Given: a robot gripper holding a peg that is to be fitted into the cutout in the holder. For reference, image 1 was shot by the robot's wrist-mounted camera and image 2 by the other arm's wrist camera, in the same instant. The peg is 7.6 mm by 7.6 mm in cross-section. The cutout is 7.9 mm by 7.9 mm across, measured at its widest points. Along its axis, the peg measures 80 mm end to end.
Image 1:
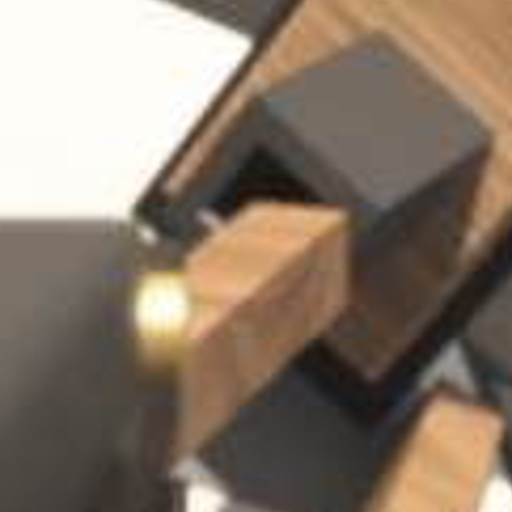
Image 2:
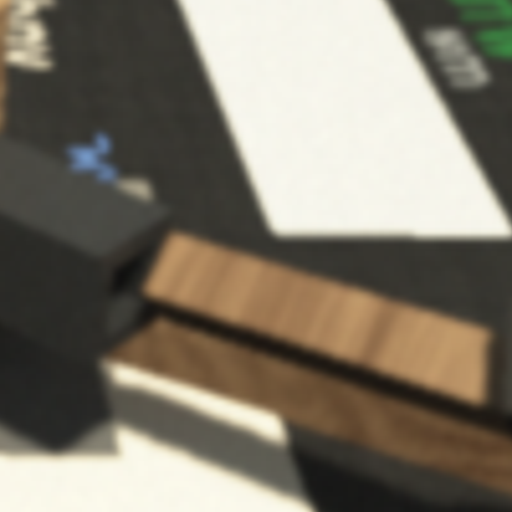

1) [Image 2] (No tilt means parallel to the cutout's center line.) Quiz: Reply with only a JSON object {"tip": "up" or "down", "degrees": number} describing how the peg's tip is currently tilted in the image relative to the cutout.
{"tip": "down", "degrees": 6.0}
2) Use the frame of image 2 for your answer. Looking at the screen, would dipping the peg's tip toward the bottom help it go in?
No
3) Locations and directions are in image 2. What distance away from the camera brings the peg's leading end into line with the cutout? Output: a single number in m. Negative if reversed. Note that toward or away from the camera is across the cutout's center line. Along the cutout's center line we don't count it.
-0.003
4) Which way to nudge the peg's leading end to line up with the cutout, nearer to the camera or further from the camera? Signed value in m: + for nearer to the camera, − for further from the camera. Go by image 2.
0.003
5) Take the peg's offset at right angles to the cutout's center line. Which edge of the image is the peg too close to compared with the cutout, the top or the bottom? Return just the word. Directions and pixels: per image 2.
top
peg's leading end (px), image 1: (300, 254)
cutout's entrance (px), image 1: (267, 213)
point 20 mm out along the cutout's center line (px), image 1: (153, 283)
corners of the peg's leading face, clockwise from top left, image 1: (255, 204), (346, 212), (346, 304), (255, 296)
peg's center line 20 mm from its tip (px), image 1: (214, 327)
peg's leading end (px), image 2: (167, 277)
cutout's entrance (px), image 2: (132, 288)
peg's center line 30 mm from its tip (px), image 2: (426, 361)
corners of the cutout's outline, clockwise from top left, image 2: (114, 271), (155, 244), (149, 305), (108, 333)
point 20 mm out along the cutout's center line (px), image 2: (292, 362)
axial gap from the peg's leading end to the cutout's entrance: 0.002 m
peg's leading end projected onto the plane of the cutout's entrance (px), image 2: (154, 271)
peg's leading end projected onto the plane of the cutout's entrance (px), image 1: (309, 248)
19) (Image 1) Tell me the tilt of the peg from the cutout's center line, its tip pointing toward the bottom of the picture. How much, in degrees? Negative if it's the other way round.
1.2
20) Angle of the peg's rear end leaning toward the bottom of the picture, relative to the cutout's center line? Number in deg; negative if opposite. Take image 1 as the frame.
-1.2
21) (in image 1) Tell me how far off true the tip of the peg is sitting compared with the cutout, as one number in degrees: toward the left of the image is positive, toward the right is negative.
5.9°
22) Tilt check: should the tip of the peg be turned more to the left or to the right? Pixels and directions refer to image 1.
right
